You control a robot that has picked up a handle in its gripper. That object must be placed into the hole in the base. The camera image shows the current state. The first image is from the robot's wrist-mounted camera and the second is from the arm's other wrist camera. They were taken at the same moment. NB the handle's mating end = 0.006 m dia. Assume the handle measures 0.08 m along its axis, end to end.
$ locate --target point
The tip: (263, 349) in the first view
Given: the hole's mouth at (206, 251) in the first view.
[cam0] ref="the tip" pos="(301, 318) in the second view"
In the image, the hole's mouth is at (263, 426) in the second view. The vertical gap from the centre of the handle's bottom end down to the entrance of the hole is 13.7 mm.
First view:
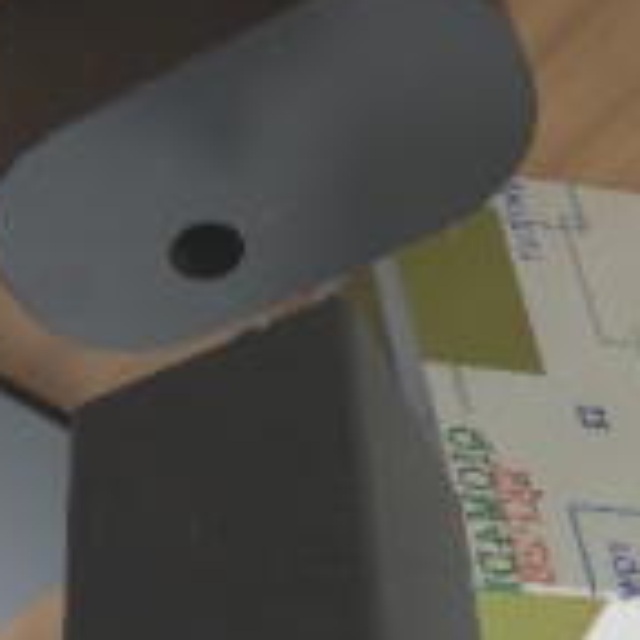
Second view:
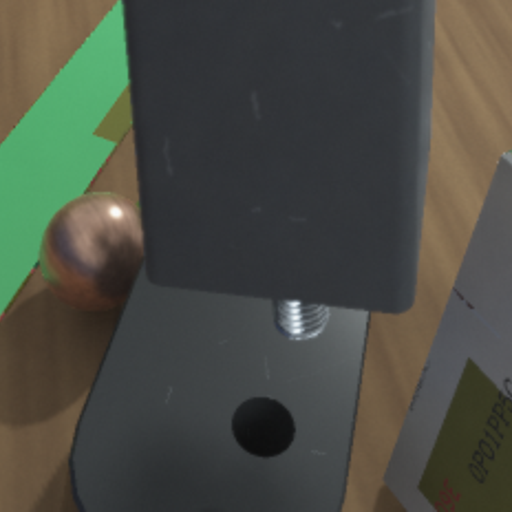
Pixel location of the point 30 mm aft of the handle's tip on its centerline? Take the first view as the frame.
(275, 570)
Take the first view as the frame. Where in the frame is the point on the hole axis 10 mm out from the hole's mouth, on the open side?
(219, 327)
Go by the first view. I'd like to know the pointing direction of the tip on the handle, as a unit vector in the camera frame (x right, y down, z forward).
[0.02, -0.69, 0.73]
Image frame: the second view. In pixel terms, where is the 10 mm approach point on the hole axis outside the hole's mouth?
(280, 365)
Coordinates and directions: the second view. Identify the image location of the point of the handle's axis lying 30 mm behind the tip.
(296, 91)
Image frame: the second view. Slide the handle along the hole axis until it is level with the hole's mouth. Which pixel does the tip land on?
(277, 401)
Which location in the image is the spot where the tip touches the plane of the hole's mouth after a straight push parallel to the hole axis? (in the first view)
(244, 243)
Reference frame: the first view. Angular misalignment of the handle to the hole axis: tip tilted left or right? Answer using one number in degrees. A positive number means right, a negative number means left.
4
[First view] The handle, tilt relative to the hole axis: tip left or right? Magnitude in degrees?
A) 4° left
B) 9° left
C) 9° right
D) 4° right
D
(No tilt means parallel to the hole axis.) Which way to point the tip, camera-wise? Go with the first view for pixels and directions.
Toward the camera.
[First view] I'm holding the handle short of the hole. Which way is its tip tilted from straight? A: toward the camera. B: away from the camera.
B
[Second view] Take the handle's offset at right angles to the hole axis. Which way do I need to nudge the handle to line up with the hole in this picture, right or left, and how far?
Left, 0.8 mm
